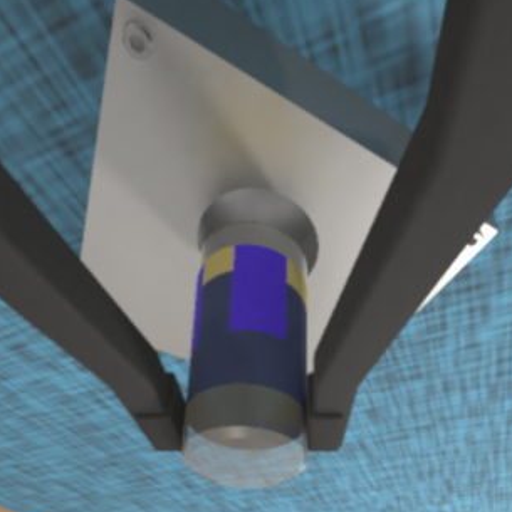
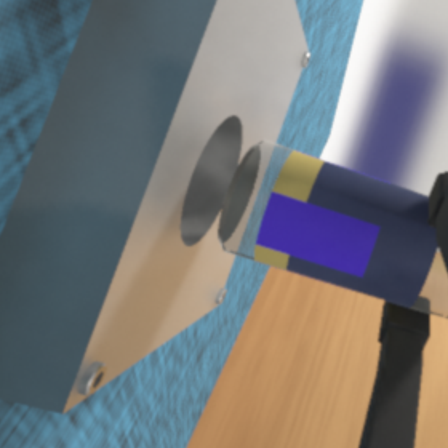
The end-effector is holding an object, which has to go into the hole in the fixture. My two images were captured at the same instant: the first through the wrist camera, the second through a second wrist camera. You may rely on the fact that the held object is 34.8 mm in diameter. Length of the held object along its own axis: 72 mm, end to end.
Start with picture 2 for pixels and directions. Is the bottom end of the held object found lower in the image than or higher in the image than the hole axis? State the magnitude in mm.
Lower, 1.2 mm
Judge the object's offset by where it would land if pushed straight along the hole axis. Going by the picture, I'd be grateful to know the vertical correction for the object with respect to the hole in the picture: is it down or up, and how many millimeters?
Up, 1.2 mm
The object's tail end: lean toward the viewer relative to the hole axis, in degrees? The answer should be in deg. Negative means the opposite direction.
0
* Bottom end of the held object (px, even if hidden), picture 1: [253, 266]
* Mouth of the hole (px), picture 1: [258, 248]
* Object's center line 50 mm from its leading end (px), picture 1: [248, 397]
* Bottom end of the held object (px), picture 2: [240, 193]
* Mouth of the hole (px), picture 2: [214, 180]
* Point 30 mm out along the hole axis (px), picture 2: [315, 213]
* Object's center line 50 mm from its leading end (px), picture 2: [401, 245]
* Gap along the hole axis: 7.8 mm
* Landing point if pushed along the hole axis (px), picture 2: [213, 184]
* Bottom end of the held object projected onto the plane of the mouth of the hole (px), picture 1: [254, 248]
